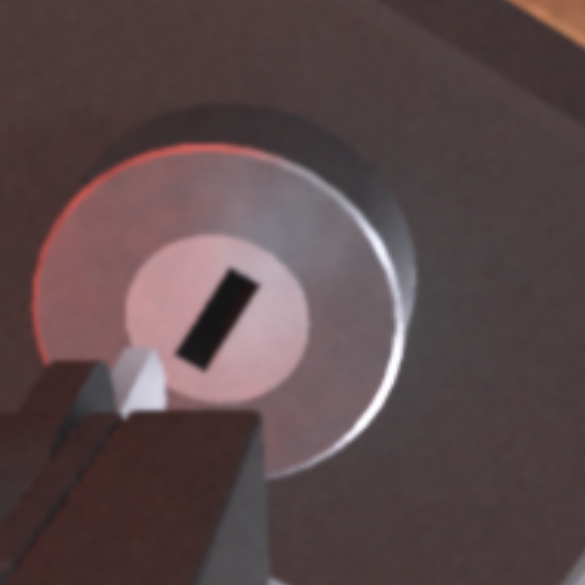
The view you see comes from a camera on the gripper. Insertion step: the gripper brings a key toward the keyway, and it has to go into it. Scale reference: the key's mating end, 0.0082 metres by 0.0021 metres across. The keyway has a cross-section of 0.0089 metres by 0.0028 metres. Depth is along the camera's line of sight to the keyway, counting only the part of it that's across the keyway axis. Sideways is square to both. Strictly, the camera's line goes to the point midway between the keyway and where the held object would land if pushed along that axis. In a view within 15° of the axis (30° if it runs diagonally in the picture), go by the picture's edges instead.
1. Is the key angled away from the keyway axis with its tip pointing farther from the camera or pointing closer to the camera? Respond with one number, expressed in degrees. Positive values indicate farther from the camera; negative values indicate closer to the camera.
+4
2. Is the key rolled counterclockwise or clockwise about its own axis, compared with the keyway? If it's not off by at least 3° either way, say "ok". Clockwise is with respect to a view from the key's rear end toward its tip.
Counterclockwise
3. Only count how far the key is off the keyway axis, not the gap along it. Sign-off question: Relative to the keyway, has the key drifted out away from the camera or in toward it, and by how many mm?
Out away from the camera, 3.2 mm
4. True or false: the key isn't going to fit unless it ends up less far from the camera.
True
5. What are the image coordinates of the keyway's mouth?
(217, 319)
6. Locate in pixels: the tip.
(150, 385)
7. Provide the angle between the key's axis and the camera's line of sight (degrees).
24
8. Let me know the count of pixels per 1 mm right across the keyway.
13.0
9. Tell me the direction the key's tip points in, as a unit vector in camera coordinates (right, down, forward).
[-0.03, -0.28, 0.96]
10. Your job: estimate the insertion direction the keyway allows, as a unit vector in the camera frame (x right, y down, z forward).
[-0.01, -0.35, 0.94]
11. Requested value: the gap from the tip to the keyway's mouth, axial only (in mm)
8.4
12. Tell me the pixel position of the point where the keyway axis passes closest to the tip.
(198, 364)
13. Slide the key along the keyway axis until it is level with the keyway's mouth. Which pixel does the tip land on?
(171, 340)
